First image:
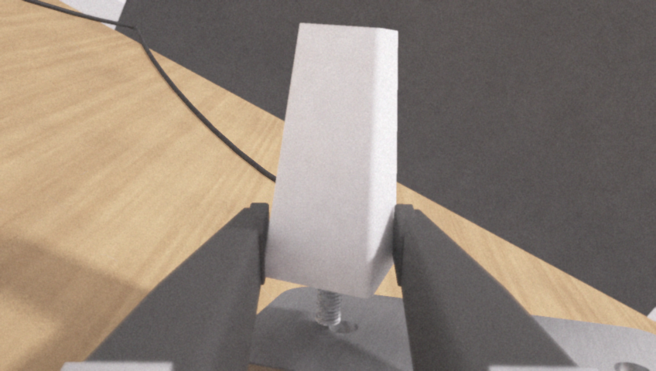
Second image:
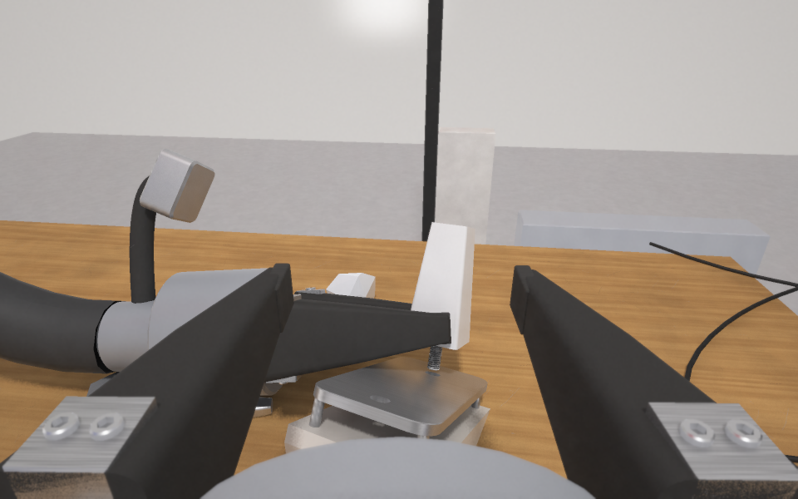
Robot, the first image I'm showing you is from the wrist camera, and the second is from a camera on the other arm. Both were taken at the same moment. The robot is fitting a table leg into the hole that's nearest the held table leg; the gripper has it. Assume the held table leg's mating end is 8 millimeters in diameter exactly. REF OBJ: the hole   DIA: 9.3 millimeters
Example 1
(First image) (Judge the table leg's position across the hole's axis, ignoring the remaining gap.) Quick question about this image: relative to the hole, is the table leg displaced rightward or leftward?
It's displaced leftward.
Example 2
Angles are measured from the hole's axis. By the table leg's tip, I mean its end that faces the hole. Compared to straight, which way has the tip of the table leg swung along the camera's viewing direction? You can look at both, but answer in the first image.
Away from the camera
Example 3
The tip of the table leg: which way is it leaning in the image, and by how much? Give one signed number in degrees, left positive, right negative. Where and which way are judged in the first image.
4°
